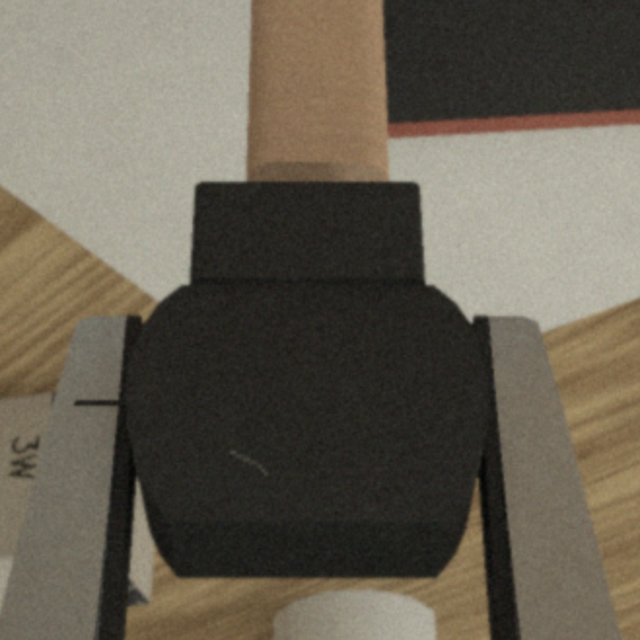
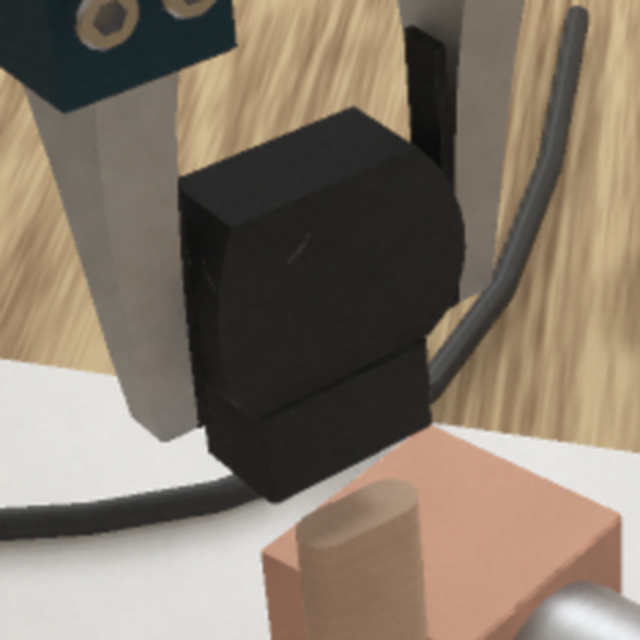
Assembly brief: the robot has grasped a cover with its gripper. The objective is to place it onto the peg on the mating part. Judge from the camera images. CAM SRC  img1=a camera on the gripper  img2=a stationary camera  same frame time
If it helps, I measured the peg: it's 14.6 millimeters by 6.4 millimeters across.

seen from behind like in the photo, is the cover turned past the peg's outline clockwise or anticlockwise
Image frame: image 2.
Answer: anticlockwise
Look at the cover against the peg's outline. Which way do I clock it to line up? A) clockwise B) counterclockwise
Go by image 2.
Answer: A
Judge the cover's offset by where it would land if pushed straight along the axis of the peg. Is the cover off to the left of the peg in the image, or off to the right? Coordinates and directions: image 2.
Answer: It's off to the left.
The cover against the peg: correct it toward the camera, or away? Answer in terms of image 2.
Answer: toward the camera
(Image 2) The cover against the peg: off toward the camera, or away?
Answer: away
